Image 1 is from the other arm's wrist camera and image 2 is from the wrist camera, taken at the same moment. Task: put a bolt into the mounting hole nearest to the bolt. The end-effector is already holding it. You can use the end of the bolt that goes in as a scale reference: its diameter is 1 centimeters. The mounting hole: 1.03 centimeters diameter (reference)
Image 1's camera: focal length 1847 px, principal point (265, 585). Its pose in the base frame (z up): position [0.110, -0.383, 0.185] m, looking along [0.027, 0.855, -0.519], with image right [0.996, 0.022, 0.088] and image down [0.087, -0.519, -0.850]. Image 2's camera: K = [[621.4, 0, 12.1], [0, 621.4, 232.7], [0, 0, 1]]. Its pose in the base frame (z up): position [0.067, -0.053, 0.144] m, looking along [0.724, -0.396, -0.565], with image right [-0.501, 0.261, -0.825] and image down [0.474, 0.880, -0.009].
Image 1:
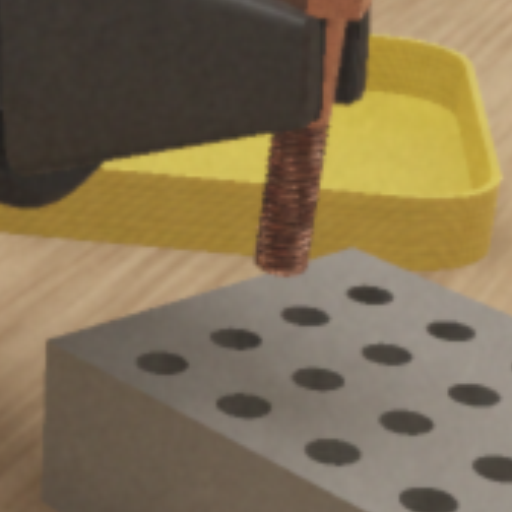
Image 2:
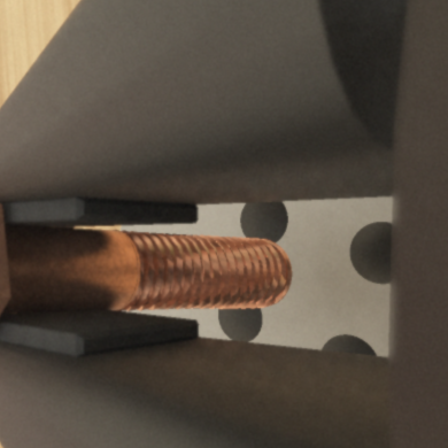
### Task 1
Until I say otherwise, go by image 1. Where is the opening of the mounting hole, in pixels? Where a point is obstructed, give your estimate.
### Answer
(244, 405)

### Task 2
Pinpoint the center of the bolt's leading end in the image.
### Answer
(280, 265)

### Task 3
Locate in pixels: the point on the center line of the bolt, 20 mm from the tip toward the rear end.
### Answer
(295, 158)

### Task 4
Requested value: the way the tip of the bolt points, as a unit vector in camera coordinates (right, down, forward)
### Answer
[-0.13, 0.81, 0.57]

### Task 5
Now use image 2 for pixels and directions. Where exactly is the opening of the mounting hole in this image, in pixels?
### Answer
(381, 252)

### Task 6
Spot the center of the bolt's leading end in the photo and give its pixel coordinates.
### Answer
(263, 273)

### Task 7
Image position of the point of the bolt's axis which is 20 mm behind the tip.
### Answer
(160, 271)

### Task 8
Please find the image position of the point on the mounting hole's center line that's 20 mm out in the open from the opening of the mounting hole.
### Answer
(314, 253)

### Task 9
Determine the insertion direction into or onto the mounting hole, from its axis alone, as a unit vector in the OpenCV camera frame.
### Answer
[0.82, 0.01, 0.57]

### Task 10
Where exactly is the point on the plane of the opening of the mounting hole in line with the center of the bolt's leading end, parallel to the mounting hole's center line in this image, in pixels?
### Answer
(361, 268)

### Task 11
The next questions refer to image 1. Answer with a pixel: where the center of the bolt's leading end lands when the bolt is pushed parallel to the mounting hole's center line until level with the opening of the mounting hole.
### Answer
(266, 405)

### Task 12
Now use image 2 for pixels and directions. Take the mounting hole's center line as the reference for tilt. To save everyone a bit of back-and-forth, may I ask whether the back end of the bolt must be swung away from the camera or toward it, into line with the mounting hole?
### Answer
Toward

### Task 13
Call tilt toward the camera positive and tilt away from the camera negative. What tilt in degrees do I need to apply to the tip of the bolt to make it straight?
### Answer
-3.8°

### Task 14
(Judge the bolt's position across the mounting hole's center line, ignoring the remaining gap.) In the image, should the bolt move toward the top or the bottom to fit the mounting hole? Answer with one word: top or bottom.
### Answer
top

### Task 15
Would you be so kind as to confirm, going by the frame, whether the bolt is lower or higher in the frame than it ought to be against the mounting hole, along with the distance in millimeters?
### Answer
Lower, 2.5 mm

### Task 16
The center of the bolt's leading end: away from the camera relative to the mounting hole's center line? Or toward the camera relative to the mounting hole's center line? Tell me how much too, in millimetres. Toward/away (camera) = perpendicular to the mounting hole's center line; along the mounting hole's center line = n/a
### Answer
Away, 3.4 mm

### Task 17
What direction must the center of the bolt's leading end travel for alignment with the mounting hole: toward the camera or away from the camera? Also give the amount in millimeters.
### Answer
Toward, 3.4 mm
